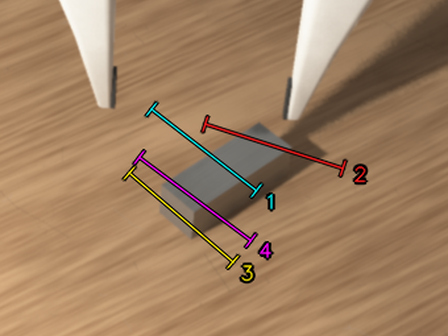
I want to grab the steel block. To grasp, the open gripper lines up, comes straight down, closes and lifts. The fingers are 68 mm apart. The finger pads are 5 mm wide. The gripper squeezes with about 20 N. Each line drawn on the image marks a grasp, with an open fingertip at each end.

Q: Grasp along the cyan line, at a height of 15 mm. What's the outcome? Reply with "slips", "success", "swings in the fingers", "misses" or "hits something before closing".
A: success
